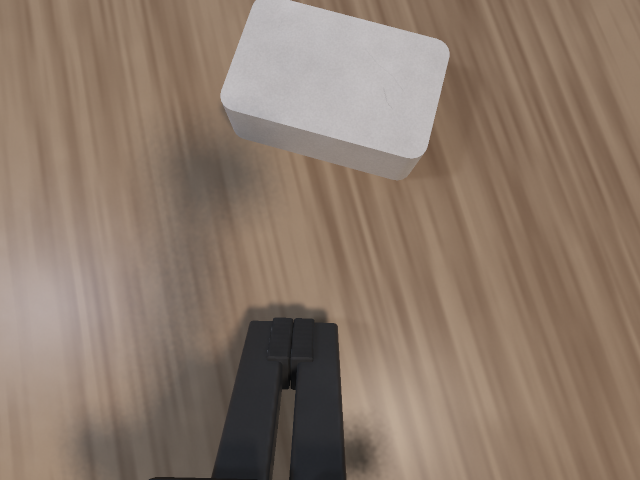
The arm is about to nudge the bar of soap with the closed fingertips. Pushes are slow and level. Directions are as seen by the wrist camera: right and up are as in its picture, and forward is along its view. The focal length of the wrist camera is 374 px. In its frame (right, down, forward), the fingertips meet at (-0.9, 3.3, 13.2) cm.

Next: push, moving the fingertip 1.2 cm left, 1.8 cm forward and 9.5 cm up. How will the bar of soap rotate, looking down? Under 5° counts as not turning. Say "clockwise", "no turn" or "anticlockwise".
clockwise

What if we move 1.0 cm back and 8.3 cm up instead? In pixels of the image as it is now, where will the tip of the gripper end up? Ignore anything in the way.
(291, 85)

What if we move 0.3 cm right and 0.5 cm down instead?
(302, 346)

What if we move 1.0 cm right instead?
(323, 333)
